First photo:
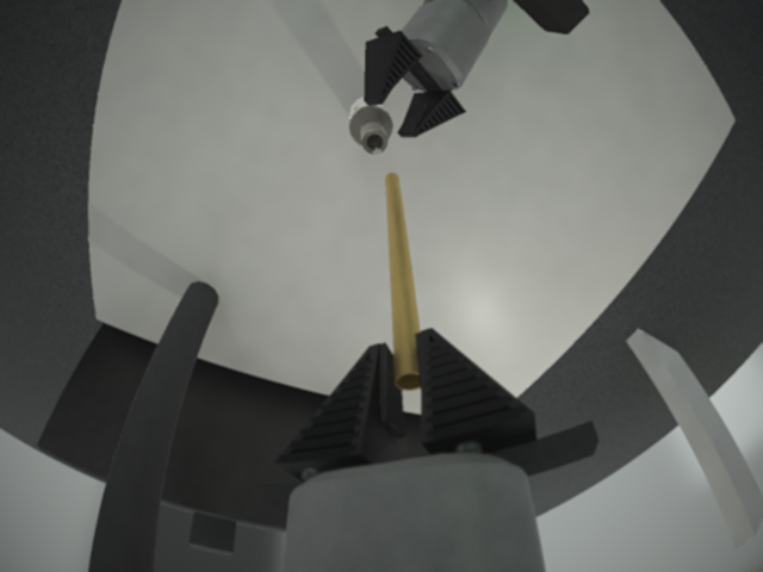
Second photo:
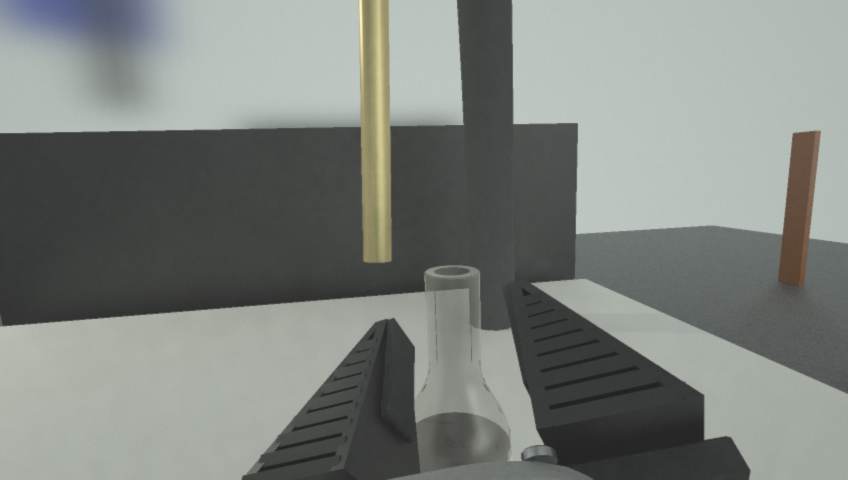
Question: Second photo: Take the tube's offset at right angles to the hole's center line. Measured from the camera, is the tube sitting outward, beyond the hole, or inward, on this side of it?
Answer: Outward

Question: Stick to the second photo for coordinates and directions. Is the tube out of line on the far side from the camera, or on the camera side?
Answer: On the far side from the camera, 15.7 mm.

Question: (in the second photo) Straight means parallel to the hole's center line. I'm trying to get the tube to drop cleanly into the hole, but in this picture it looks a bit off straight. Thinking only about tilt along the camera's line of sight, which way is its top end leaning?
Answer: Away from the camera

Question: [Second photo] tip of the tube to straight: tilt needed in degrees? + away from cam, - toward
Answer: +3°

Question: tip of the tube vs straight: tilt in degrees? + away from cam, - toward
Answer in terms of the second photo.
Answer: -3°

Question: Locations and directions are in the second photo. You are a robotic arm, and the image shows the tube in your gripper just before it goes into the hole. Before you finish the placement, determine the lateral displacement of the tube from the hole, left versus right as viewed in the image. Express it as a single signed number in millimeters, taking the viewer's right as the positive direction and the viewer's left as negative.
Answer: -24.4 mm

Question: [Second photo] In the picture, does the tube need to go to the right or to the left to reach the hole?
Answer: It needs to go to the right.

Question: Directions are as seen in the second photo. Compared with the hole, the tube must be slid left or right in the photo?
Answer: Right

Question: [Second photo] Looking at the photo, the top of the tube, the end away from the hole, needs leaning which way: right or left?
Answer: left
